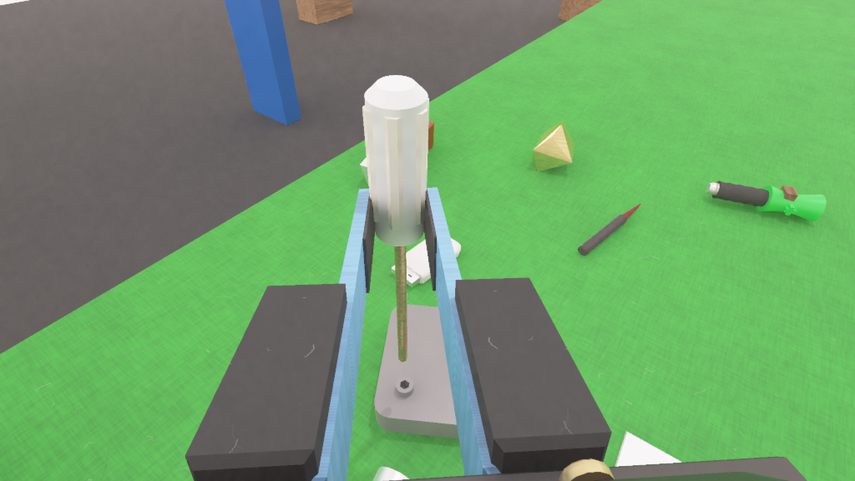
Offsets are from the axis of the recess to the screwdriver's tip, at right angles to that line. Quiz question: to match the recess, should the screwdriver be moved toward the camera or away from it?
Away from it

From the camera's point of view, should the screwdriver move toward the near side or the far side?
Toward the far side.

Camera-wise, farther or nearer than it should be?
Nearer
